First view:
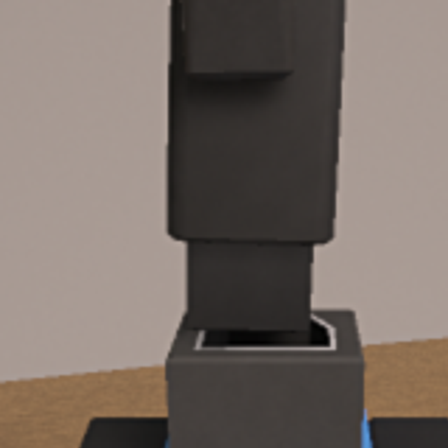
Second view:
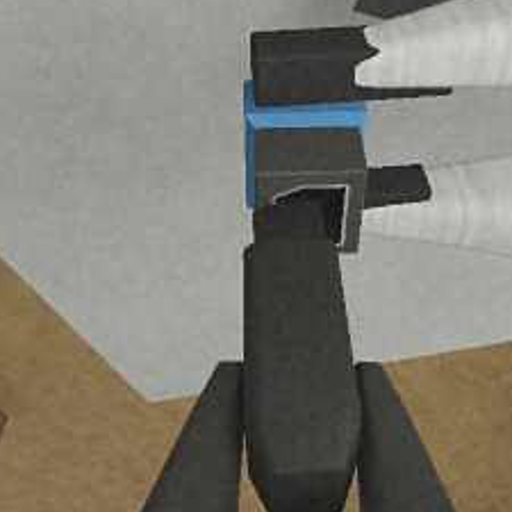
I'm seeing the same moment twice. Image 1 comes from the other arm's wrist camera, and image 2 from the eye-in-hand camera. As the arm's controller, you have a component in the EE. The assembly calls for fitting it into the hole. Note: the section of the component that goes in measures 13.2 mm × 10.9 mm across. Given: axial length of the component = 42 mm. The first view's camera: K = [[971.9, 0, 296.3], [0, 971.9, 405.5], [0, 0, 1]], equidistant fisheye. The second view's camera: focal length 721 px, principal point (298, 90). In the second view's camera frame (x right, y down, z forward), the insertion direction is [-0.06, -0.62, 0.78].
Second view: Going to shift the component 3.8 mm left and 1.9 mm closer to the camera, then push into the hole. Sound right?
Not yet. That move goes the wrong way. Swing the component's tail end 2 degrees farther from the camera, pivoting on its tip. Move the component 3.8 mm right and 1.9 mm closer to the camera. Then push it straight in.
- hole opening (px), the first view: (267, 331)
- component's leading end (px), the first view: (248, 317)
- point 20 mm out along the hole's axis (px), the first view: (265, 147)
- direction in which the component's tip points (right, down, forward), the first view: [-0.04, 0.93, 0.38]
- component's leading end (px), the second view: (287, 229)
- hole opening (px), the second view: (309, 216)
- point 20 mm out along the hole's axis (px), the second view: (319, 323)
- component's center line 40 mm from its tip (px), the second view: (304, 477)
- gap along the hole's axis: 0.6 mm
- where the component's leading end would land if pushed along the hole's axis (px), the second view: (286, 226)
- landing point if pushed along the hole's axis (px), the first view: (248, 322)
